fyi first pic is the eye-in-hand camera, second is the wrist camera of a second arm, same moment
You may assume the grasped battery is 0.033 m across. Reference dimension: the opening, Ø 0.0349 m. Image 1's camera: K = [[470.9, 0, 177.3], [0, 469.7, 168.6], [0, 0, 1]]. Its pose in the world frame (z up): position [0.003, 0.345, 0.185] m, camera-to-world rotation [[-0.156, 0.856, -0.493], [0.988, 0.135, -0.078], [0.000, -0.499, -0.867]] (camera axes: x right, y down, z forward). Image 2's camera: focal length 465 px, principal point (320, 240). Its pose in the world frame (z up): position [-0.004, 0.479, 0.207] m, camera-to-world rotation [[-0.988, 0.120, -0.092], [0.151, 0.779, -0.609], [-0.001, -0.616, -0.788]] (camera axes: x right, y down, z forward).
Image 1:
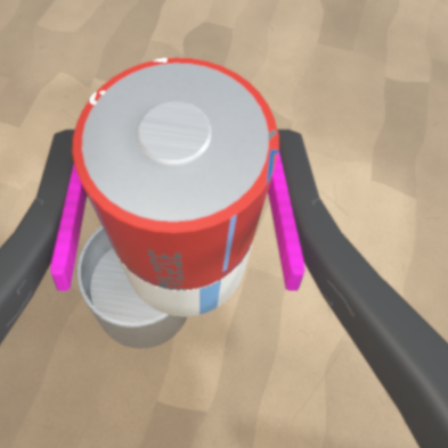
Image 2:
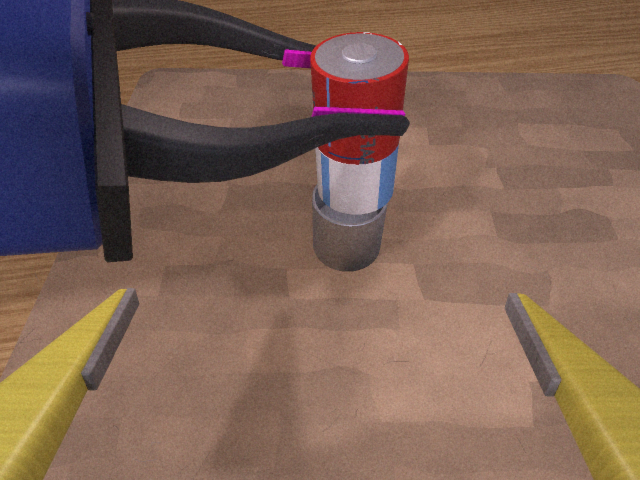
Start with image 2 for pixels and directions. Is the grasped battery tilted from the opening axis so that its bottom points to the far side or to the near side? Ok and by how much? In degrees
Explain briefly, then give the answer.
Bottom at (355, 187)
50 mm back along its center line: (358, 84)
If it were straight, that would be at (363, 86)
The difference has a component of 2.2 px to the far side
At about 1.66 px/mm, that's 2.2 / 1.66 = 1.3 mm
Its top leans asin(1.3 / 50) = 1° that way, so its bottom points to the near side
Answer: 1° to the near side

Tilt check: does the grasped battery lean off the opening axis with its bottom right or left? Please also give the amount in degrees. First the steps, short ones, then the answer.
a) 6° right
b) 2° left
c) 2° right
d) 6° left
Bottom at (355, 187)
50 mm back along its center line: (358, 84)
If it were straight, that would be at (363, 86)
The difference has a component of 5.6 px left
At about 2.85 px/mm, that's 5.6 / 2.85 = 2.0 mm
Its top leans asin(2.0 / 50) = 2° that way, so its bottom points right
Answer: c

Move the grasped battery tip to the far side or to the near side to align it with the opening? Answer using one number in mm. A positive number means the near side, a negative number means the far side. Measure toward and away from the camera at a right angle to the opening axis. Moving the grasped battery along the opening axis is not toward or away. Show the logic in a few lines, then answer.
Image 2: bottom at (355, 187), opening at (349, 196)
Image 1: bottom at (184, 255), opening at (135, 266)
Let g be the gap along the axis, d the offset away from image 2's camera, and s the offset to the right in image 2
s ≈ 2.2 mm
In image 2 it looks 4.1 mm out along the axis: 0.69 g + 0.73 d - 0.01 s = 4.1
In image 1 it looks 13.8 mm across the axis (right is positive): -0.78 d + 0.63 s = 13.8
Solving: g = 22.8 mm, d = -15.9 mm
Answer: -15.9
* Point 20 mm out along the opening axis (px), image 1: (129, 244)
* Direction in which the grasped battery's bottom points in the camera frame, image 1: [0.04, 0.48, 0.88]
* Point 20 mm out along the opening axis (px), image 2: (352, 166)
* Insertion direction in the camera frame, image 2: [0.00, 0.62, 0.79]
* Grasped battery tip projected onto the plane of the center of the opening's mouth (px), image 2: (352, 221)
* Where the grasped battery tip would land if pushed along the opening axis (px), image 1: (183, 279)

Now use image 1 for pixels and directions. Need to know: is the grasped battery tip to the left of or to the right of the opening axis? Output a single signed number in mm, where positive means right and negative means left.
14.8
